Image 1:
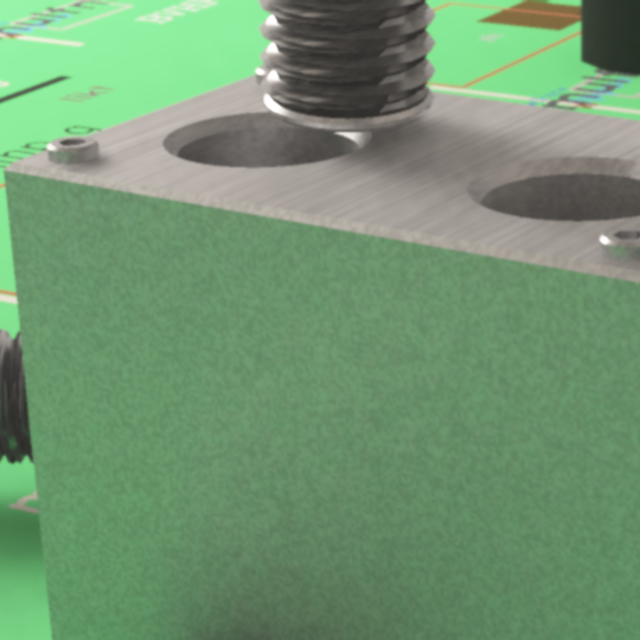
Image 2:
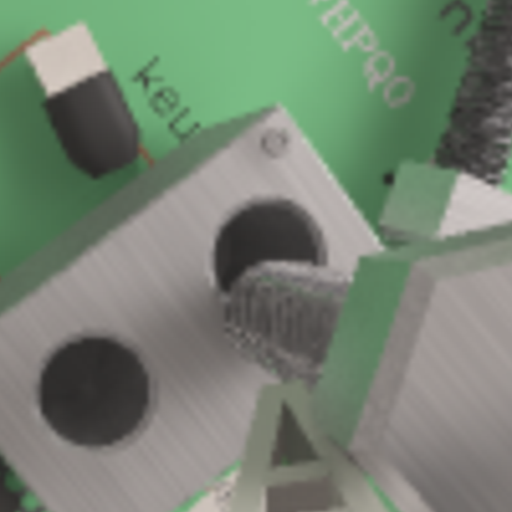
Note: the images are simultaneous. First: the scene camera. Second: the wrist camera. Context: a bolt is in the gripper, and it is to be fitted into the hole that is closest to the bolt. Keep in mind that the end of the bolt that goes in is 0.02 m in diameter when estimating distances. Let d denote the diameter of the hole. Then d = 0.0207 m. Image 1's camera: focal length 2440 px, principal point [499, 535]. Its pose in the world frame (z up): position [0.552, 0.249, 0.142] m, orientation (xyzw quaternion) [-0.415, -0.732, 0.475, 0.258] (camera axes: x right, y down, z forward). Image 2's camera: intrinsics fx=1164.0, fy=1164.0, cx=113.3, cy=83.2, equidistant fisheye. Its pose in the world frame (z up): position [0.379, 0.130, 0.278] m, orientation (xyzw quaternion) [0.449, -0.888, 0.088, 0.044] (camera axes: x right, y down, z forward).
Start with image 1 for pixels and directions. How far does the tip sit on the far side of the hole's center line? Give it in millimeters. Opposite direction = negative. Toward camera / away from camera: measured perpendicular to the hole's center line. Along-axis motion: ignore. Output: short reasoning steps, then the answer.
Image 1: tip at [348, 106], hole at [267, 138]
Image 2: tip at [274, 312], hole at [267, 258]
Let g be the gap along the axis, d the offset away from image 1's camera, and s the offset to the right in image 1
s ≈ 9.4 mm
In image 1 it looks 3.3 mm out along the axis: 0.96 g + 0.26 d = 3.3
In image 2 it looks 2.3 mm out along the axis: 0.29 g + 0.94 d - 0.17 s = 2.3
Solving: g = 2.5 mm, d = 3.4 mm
Answer: 3.4
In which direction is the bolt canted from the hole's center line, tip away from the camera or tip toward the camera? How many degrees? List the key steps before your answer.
Tip at [348, 106]
10 mm back along its center line: [347, 20]
If it were straight, that would be at [344, 18]
The difference has a component of 1.5 px toward the camera
At about 1.99 px/mm, that's 1.5 / 1.99 = 0.8 mm
Its back end leans asin(0.8 / 10) = 5° that way, so its tip points away from the camera
Answer: 5° away
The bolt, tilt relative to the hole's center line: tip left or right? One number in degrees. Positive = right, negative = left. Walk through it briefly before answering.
Tip at [348, 106]
10 mm back along its center line: [347, 20]
If it were straight, that would be at [344, 18]
The difference has a component of 2.3 px right
At about 8.88 px/mm, that's 2.3 / 8.88 = 0.3 mm
Its back end leans asin(0.3 / 10) = 2° that way, so its tip points left
Answer: -2
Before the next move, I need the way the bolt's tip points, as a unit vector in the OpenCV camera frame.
[-0.02, 0.88, 0.48]
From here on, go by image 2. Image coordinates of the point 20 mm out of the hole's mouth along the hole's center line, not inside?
[301, 262]
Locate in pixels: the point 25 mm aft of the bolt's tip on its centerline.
[307, 324]
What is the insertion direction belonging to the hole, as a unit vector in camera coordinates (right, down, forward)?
[-0.16, 0.12, 0.98]
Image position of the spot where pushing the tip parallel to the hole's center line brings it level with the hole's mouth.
[270, 311]
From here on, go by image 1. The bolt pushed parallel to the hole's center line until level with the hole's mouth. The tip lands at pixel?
[349, 127]
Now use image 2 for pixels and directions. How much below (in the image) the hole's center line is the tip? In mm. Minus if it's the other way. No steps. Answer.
9.7
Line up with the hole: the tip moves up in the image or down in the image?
up
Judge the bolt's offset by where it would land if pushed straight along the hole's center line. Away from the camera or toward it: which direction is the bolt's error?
Away from the camera.
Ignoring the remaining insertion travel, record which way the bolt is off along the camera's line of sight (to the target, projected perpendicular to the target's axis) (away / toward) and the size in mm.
Away, 2.4 mm
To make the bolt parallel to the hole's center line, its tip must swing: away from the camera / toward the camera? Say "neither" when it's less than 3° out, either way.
toward
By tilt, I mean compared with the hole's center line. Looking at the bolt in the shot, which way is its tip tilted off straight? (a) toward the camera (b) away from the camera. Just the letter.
b
